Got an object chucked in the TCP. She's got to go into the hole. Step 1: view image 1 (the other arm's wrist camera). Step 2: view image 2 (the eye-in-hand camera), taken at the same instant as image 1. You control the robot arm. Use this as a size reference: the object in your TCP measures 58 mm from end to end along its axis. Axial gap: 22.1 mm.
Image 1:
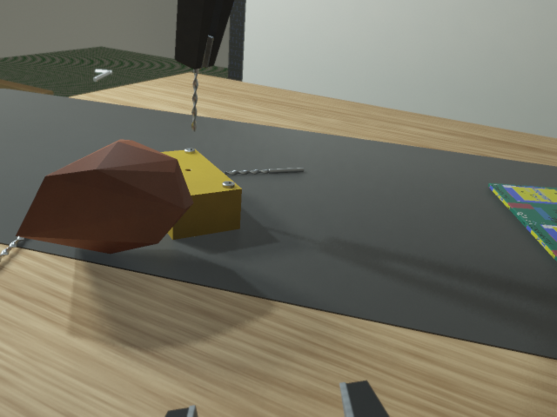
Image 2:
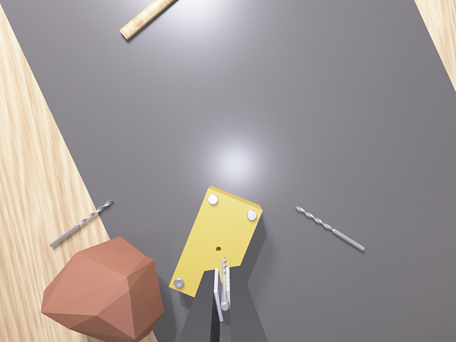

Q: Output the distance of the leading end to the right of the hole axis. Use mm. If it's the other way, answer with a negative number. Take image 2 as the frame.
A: +4.4
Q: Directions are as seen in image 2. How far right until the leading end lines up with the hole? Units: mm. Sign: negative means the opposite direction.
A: -4.4
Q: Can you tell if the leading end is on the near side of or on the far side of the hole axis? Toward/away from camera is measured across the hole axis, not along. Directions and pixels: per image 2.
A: near side
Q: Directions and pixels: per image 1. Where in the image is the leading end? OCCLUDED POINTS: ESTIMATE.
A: x=193, y=131
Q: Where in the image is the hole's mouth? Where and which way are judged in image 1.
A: x=188, y=169
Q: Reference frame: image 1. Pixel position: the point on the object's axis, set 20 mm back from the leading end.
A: x=195, y=95
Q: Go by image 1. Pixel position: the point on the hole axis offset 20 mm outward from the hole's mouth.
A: x=188, y=136
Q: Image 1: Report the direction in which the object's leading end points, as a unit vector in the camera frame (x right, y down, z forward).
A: [-0.09, 0.93, 0.37]
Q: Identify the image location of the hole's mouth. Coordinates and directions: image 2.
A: x=218, y=249
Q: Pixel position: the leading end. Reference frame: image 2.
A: x=224, y=258
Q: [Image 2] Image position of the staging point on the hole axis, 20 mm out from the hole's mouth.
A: x=216, y=259
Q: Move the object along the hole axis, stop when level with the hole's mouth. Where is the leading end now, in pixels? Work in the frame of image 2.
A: x=225, y=248
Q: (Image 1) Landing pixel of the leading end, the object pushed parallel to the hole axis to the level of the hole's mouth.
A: x=193, y=167
